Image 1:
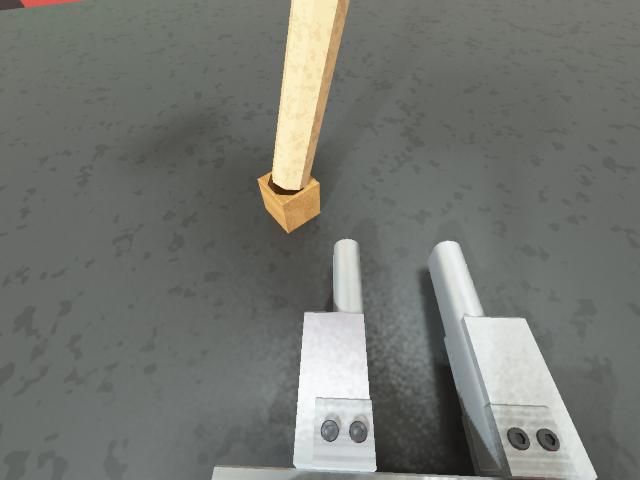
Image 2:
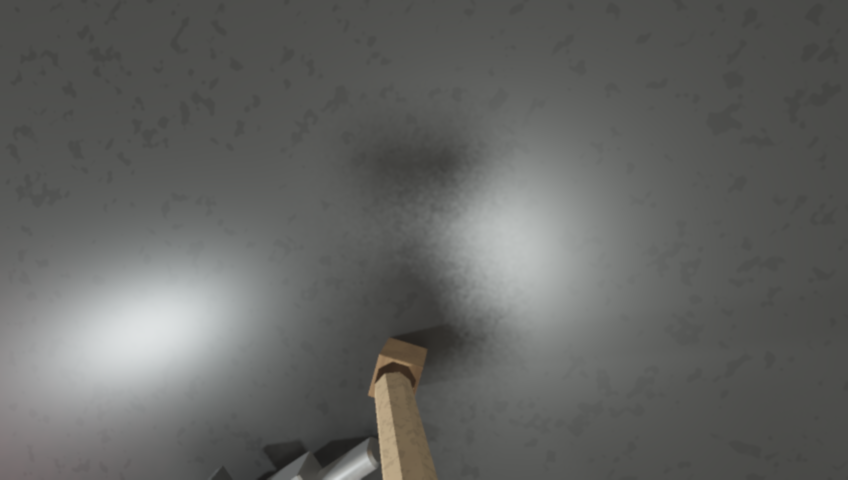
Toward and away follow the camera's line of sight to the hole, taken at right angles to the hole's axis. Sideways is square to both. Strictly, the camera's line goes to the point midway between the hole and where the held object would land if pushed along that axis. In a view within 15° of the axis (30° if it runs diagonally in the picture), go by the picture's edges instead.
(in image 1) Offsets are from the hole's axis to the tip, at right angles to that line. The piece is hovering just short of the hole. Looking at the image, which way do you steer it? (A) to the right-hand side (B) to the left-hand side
B
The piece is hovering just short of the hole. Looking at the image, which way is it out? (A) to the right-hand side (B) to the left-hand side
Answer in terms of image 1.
A
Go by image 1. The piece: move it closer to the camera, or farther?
Farther
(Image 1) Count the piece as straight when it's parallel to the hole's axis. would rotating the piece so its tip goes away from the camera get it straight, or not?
yes
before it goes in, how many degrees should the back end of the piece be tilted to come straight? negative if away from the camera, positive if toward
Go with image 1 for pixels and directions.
+8°
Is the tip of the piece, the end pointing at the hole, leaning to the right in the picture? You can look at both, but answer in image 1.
No
